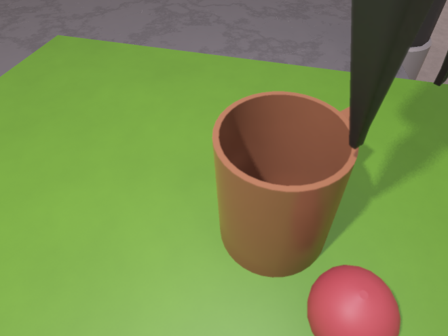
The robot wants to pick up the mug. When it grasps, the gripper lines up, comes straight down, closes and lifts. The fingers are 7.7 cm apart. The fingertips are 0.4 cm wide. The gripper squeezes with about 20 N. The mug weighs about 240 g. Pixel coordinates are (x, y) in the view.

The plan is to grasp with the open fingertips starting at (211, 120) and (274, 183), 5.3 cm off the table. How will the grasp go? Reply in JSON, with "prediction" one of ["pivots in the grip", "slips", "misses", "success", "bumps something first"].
{"prediction": "success"}
